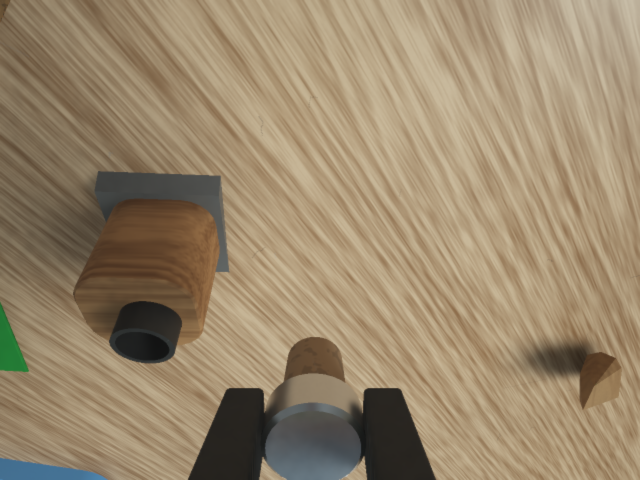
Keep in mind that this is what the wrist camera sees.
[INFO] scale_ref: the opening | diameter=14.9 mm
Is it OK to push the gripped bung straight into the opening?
No. Swing the gripped bung's rear end 6 degrees right and 24 degrees to the far side, pivoting on its leading end. Move the gripped bung 44 mm left and 26 mm to the far side. Then guide it straight in.
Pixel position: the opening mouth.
[142, 346]
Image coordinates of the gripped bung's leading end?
[314, 360]
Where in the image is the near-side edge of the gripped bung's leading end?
[321, 337]
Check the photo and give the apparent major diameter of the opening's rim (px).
55 px
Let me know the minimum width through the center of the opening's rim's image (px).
27 px
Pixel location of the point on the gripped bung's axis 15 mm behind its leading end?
[314, 402]
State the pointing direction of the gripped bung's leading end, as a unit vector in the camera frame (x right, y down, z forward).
[0.00, -0.35, 0.94]
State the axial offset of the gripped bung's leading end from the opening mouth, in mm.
13 mm
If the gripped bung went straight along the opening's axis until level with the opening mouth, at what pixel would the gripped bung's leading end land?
[315, 316]
